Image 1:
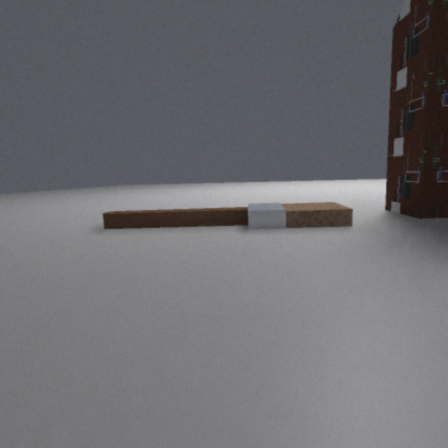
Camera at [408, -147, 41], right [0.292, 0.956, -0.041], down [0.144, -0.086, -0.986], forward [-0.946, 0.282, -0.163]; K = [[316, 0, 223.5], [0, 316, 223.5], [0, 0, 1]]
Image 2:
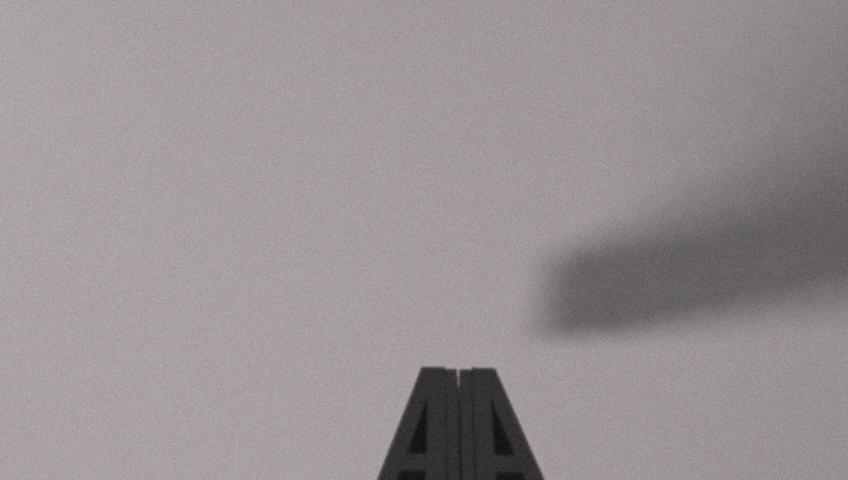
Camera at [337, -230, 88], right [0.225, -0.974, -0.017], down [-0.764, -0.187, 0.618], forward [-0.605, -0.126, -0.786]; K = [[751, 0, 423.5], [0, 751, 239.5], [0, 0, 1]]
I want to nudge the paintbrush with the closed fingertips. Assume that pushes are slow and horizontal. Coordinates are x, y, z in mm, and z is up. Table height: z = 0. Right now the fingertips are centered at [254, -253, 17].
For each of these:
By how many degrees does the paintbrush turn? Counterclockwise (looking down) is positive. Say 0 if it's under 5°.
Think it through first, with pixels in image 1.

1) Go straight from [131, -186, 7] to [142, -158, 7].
Center of mass: [246, 215]
Path: [80, 219] to [116, 218]
Looking along the push, its line passes 1 mm right of the center of mass.
That leaves almost no lever to turn it.
Answer: 0
